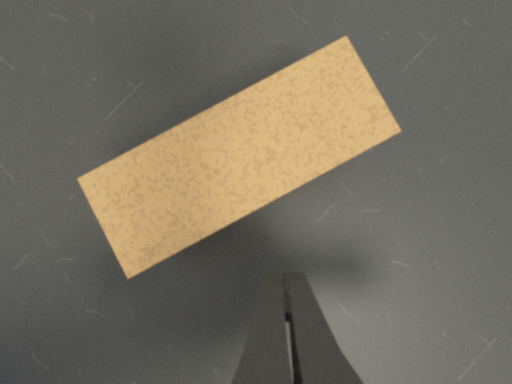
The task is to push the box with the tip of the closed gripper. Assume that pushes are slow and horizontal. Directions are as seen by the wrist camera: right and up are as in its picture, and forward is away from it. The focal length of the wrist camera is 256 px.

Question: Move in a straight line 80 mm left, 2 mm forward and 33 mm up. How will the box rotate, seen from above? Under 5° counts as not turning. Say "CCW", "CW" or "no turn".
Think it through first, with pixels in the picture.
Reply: The push goes from [283, 275] to [78, 190].
In the picture, it goes mostly left.
The center of mass is at [242, 164]. Projected to the push's height, it's at [241, 160].
The push's line passes below the center of mass.
Pushing left, below the center of mass, turns it clockwise.
Answer: CW
